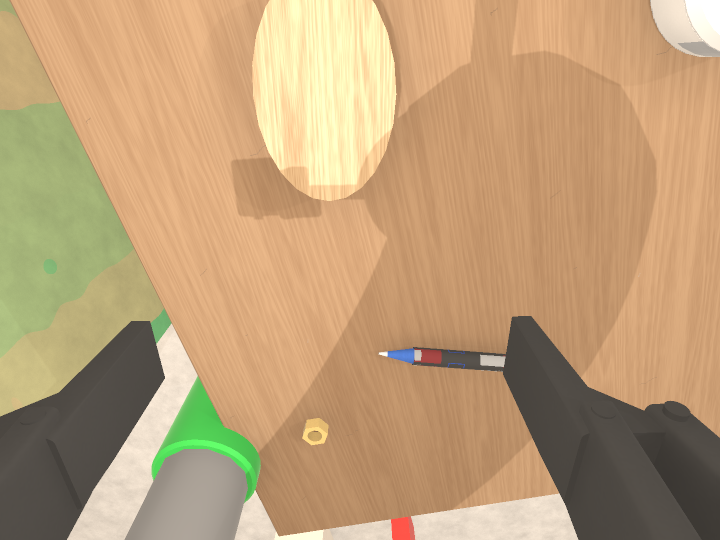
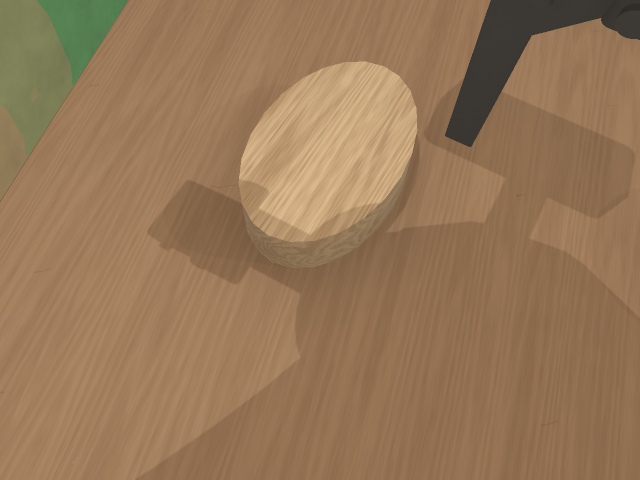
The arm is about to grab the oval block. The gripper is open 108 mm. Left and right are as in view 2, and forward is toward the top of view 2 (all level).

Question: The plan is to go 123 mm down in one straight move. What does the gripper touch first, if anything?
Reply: Nothing
